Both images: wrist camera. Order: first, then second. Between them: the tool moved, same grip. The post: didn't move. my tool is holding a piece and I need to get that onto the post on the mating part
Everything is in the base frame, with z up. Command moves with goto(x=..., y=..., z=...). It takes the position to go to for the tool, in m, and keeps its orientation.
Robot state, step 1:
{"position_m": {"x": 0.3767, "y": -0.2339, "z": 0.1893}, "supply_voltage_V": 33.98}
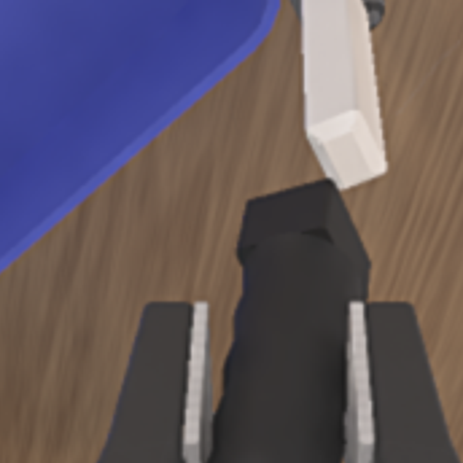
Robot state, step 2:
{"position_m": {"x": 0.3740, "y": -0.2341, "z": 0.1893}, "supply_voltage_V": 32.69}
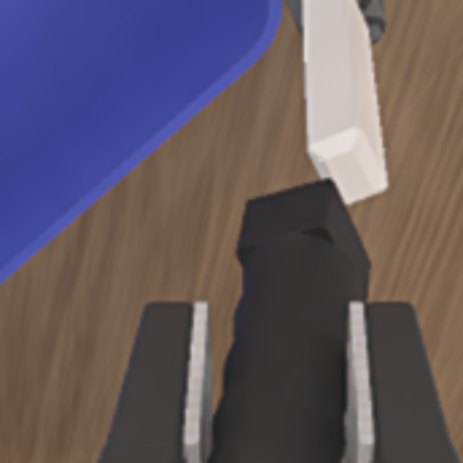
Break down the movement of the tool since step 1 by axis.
{"x": -0.0027, "y": -0.0002, "z": 0.0000}

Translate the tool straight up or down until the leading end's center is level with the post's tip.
goto(x=0.3740, y=-0.2341, z=0.1787)
